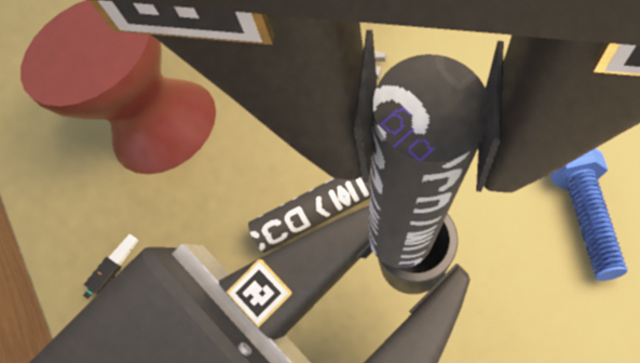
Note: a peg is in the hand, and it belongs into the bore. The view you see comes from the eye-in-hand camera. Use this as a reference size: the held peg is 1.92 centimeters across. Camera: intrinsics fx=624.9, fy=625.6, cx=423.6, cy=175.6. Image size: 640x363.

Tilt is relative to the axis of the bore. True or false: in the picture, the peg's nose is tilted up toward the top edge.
False

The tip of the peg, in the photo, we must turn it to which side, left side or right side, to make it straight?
right

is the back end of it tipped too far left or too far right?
right

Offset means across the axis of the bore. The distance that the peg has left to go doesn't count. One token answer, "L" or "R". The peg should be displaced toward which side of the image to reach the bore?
R

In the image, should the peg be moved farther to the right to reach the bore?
Yes
